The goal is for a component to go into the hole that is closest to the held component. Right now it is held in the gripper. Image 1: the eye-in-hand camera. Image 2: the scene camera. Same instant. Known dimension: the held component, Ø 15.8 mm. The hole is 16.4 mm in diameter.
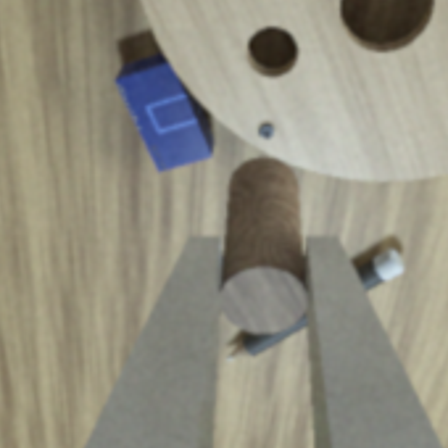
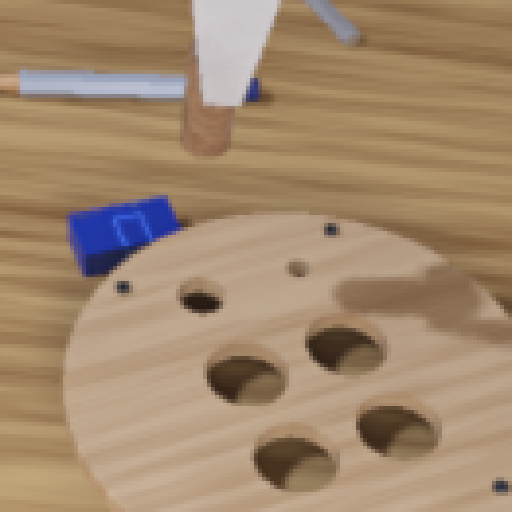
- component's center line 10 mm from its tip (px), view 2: [207, 118]
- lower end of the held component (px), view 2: [205, 140]
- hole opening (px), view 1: [272, 52]
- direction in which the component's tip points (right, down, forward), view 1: [0.00, -0.59, 0.81]
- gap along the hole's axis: 72.6 mm
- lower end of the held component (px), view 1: [263, 187]
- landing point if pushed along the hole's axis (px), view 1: [272, 66]
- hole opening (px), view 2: [201, 295]
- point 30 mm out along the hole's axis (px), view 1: [269, 92]
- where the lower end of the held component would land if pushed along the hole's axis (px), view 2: [188, 295]
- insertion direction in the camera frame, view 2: [-0.03, 0.69, 0.72]
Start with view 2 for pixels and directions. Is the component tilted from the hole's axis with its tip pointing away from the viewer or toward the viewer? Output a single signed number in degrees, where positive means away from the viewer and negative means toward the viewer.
2
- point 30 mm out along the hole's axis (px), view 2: [208, 234]
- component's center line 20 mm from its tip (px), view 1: [263, 240]
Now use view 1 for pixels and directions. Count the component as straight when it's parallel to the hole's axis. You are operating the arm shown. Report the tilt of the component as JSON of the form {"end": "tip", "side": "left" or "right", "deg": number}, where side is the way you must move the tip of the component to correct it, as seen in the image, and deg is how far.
{"end": "tip", "side": "right", "deg": 2}
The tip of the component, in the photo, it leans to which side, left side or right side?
left
